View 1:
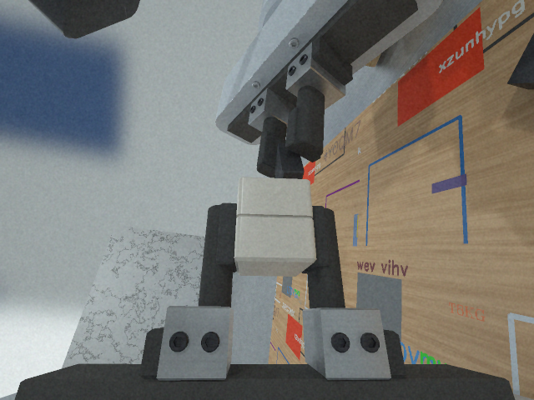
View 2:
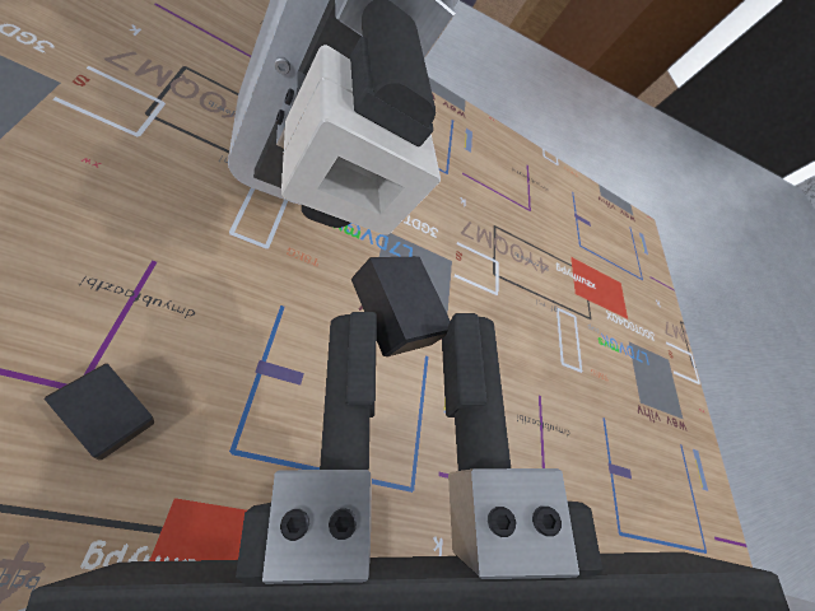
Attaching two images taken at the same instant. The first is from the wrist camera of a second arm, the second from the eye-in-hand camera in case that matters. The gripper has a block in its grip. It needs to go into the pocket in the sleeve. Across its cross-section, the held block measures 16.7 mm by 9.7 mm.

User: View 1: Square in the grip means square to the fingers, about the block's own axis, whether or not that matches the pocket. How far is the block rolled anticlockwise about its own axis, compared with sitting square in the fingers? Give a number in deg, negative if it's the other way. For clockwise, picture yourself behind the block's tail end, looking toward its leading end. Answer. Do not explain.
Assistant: -33.8
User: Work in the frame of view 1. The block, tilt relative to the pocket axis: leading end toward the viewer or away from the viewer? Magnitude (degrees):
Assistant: 19.6° toward
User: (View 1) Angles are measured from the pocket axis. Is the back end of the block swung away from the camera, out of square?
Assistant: Yes
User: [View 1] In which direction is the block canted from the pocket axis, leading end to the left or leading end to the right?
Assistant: Right
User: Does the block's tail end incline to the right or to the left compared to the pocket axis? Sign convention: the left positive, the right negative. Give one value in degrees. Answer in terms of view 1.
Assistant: 4.5
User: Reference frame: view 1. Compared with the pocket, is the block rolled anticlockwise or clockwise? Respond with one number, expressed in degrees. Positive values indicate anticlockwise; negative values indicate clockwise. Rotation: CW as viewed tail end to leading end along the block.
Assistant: 0.7
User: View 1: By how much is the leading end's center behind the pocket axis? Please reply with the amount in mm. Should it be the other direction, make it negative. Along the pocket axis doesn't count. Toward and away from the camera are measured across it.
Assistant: 14
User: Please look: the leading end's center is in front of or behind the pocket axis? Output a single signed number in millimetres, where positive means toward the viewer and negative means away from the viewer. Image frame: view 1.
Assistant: -14
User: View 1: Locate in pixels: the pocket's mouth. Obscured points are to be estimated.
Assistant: (270,197)
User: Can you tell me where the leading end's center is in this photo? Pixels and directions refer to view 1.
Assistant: (290,186)
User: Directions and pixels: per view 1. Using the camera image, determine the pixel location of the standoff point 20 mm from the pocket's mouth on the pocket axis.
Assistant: (270,154)
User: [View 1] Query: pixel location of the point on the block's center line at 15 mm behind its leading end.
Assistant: (287,166)
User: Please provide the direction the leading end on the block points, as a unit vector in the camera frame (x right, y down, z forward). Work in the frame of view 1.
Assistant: [0.04, 0.72, -0.69]
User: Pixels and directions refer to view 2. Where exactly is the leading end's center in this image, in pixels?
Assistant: (385,265)
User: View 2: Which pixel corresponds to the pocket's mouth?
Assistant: (361,188)
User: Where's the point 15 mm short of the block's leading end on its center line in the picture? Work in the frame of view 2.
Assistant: (408,316)
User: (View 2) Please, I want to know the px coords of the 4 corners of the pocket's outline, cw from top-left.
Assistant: (338,156), (405,187), (380,214), (317,189)
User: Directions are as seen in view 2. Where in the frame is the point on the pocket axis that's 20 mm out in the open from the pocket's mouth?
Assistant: (366,256)
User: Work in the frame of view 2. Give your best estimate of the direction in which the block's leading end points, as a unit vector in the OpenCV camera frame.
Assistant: [-0.39, -0.88, 0.27]
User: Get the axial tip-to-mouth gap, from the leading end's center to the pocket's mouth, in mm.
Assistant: 12
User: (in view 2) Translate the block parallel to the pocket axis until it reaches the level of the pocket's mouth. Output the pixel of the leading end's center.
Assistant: (381,229)
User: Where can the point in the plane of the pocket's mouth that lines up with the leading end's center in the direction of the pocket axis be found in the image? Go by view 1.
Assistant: (291,210)
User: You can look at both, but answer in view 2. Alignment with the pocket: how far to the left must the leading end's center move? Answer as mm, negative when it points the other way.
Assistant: 4
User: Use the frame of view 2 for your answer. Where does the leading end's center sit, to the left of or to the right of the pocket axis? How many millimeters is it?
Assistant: 4 mm right
